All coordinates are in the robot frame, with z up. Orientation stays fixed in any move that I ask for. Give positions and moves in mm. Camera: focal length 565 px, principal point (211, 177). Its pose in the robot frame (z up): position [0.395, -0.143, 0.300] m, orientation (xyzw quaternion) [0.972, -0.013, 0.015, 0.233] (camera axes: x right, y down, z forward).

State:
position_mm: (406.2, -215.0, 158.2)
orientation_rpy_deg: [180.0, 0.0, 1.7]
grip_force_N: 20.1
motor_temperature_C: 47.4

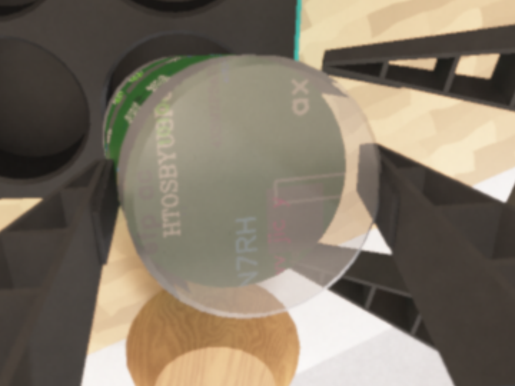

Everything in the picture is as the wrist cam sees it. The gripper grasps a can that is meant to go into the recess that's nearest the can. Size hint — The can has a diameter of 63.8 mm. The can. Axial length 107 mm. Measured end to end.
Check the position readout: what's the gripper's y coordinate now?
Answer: -215.0 mm
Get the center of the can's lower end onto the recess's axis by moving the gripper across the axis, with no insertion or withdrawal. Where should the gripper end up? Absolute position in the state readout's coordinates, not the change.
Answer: (405.7, -213.1, 158.2)
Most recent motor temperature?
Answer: 47.4 C
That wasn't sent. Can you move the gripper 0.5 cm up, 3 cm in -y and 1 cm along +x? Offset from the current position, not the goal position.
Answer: (10.0, -30.0, 5.0)
